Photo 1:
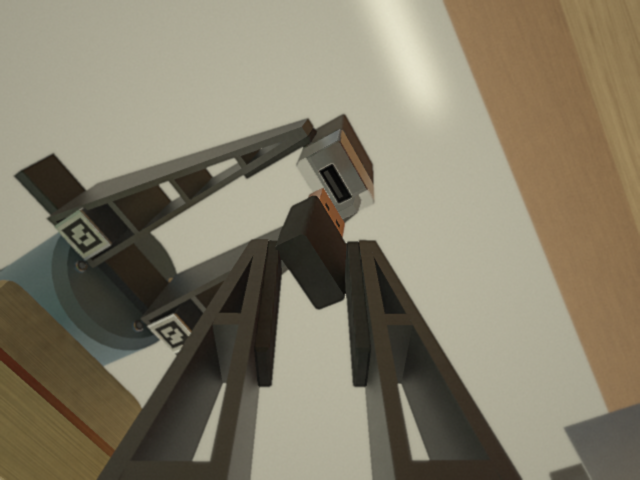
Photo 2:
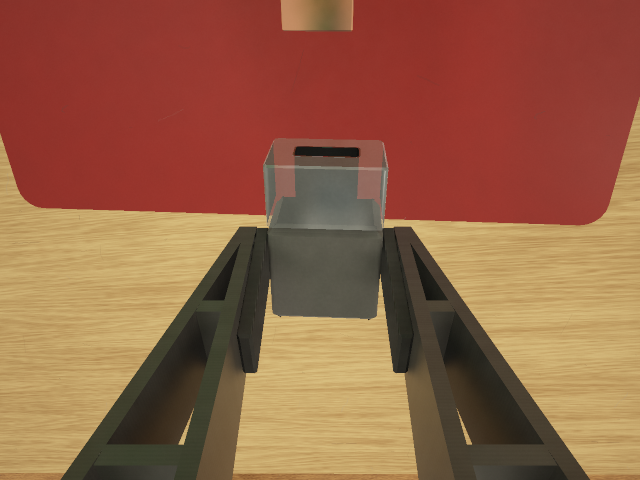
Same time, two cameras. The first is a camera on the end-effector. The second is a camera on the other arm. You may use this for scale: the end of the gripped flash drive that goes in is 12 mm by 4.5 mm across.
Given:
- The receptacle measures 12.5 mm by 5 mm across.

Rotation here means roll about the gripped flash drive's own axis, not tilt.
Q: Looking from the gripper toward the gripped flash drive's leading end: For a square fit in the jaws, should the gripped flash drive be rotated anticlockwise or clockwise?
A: clockwise
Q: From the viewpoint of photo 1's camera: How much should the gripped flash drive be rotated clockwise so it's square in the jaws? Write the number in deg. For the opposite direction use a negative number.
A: +31
